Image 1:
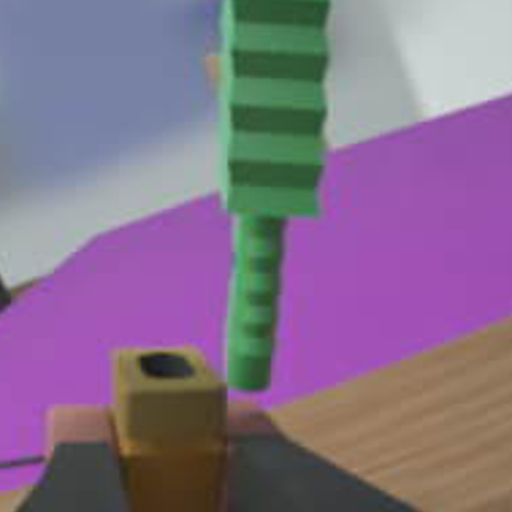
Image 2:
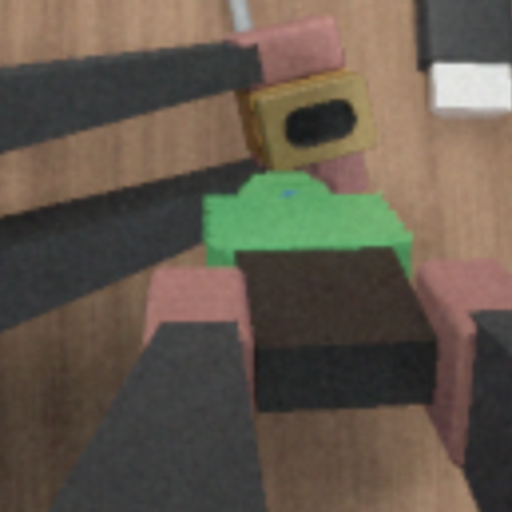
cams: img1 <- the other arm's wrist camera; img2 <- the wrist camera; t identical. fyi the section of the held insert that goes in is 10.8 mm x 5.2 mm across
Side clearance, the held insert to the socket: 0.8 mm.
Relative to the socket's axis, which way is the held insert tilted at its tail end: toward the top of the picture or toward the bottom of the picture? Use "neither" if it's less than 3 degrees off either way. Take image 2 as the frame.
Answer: neither
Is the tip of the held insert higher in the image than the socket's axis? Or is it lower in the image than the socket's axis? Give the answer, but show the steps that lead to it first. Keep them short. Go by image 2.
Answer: Tip at [280, 188], socket at [320, 123]
Gap along the axis ≈ 1.4 mm
Pushed straight in, it lands at [278, 186]
Its miss has a component of 61.4 px toward the bottom of the picture
Scale that way ≈ 6.12 px/mm
Offset = 61.4 / 6.12 = 10.0 mm
Final answer: lower
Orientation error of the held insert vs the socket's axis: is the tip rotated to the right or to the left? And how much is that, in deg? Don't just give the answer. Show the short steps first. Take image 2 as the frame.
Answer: Tip at [280, 188]
50 mm back along its center line: [320, 300]
If it were straight, that would be at [387, 284]
The difference has a component of 65.1 px to the left
At about 8.77 px/mm, that's 65.1 / 8.77 = 7.4 mm
Its tail end leans asin(7.4 / 50) = 9° that way, so its tip points to the right
Final answer: right, 9 degrees
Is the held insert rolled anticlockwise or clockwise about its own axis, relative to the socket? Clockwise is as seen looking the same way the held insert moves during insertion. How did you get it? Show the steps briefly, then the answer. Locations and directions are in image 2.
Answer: Across its tip, its midline runs from [248, 189] to [312, 187]
Matched to the socket, that would run from [249, 195] to [312, 181]
So it's rolled about 12° clockwise
Final answer: clockwise
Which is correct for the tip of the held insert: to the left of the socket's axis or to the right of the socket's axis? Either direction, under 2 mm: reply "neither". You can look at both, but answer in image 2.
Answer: left
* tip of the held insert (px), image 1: [246, 372]
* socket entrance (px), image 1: [165, 365]
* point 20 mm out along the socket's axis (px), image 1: [166, 208]
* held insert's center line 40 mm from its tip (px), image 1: [266, 16]
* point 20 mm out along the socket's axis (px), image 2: [359, 144]
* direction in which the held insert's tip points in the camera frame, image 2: [-0.05, -0.19, 0.98]
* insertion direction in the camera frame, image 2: [-0.20, -0.15, 0.97]
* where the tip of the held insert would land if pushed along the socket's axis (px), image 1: [245, 384]
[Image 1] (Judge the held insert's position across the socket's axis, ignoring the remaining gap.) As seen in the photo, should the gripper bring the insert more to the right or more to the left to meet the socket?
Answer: It should bring it more to the left.
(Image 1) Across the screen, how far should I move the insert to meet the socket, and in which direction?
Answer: 10.1 mm to the left
